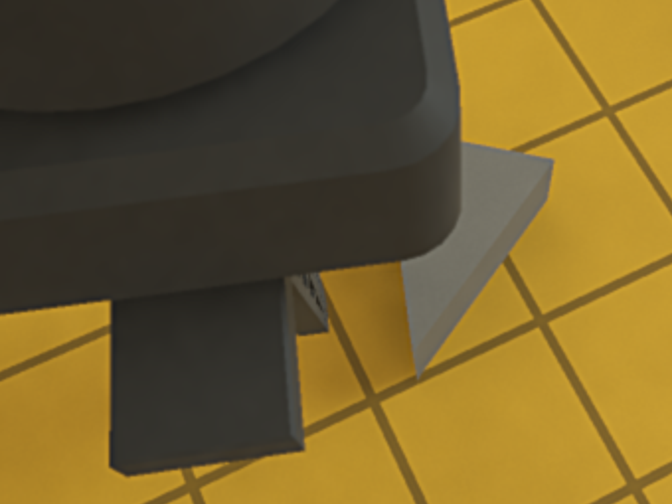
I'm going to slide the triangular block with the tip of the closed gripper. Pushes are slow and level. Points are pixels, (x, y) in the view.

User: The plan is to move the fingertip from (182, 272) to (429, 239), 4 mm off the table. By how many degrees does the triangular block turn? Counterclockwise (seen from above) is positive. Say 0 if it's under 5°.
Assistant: 0
